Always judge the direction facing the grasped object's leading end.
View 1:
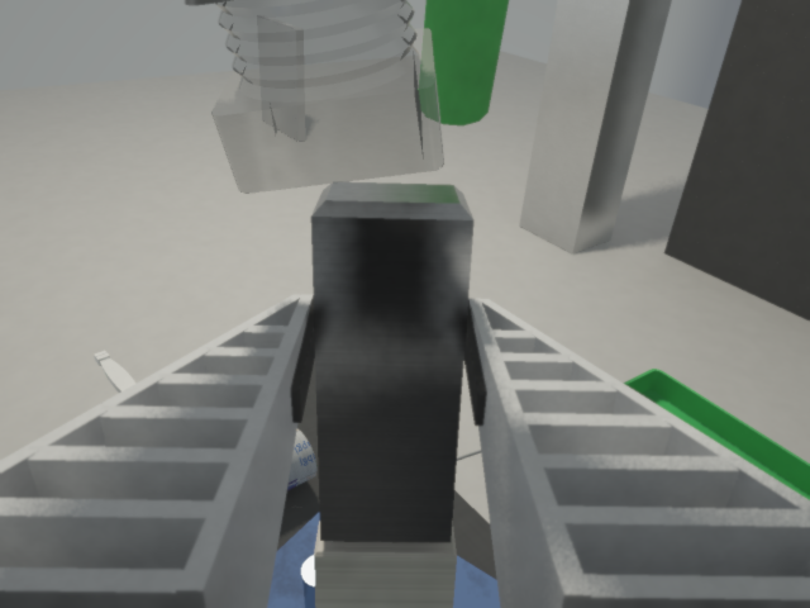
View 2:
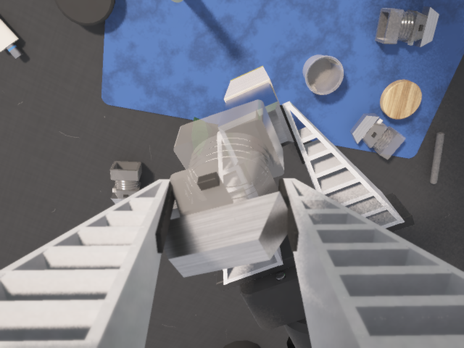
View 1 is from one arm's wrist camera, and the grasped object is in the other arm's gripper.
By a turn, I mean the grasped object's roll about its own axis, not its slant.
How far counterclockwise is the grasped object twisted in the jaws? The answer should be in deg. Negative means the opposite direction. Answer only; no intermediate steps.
-23.4
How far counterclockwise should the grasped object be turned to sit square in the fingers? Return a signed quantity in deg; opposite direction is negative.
23.4
